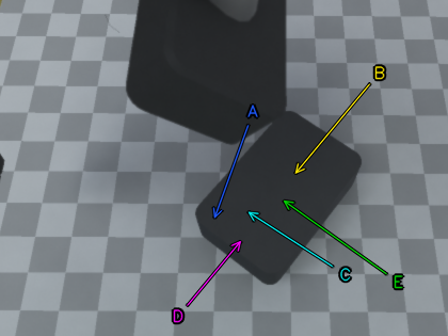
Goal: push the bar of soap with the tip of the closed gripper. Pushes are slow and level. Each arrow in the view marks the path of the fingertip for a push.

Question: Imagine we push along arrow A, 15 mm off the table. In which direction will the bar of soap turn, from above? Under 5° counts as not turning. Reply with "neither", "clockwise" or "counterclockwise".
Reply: counterclockwise
